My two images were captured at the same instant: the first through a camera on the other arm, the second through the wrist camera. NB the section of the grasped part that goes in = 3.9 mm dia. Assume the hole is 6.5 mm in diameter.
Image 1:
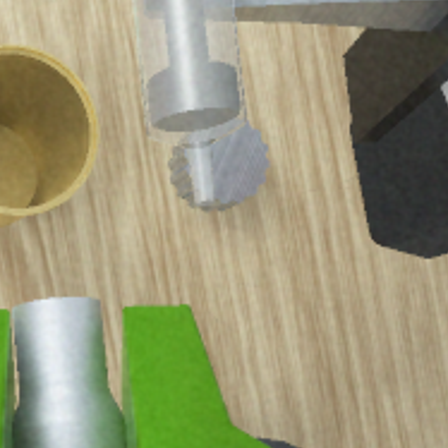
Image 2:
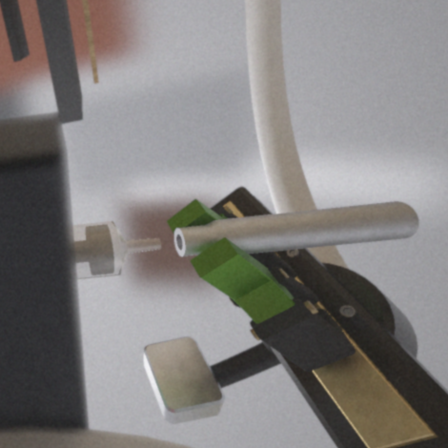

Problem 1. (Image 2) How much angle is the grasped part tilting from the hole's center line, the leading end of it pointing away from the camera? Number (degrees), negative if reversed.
0

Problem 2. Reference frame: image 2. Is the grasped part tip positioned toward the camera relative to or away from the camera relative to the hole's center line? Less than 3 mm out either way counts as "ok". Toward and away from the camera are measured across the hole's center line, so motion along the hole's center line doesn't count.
Toward

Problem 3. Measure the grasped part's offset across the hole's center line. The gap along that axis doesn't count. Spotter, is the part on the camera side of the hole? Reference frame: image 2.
Yes
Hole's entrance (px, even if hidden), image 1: (56, 305)
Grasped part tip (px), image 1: (205, 203)
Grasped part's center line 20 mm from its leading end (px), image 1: (191, 81)
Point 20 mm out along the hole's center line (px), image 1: (41, 152)
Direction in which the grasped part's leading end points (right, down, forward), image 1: [0.09, 0.99, -0.10]
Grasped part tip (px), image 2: (159, 243)
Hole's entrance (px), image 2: (179, 242)
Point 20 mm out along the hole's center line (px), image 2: (128, 247)
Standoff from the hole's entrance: 19 mm
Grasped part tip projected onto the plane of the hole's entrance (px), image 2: (226, 236)
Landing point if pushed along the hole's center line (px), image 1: (218, 320)
